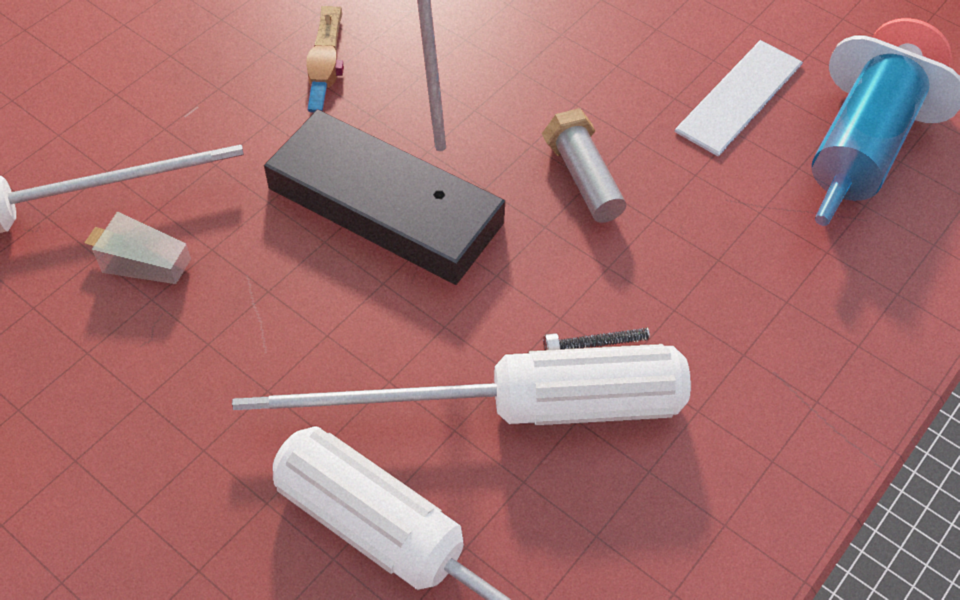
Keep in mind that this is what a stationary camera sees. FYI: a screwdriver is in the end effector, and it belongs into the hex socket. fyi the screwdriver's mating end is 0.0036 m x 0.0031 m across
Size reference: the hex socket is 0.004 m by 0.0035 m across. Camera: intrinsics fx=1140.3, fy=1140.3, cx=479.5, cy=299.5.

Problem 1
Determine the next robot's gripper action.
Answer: Swing the screwdriver's back end 4 deg right and 3 deg toward the camera, pivoting on its tip. Roll it 11 deg counterclockwise, as seen from its back end. Shift the screwdriver 0.7 mm left and 1.1 mm toward the camera. Then guide it straight in.

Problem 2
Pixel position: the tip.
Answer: (440, 148)

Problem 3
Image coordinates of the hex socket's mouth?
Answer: (439, 194)

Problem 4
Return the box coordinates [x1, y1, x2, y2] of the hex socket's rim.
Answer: [433, 190, 445, 199]

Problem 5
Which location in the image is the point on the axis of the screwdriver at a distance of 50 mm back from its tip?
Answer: (425, 11)

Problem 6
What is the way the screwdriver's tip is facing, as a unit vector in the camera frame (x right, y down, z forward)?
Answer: [0.05, 0.61, 0.79]

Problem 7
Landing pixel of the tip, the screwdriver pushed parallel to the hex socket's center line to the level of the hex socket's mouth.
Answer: (441, 192)
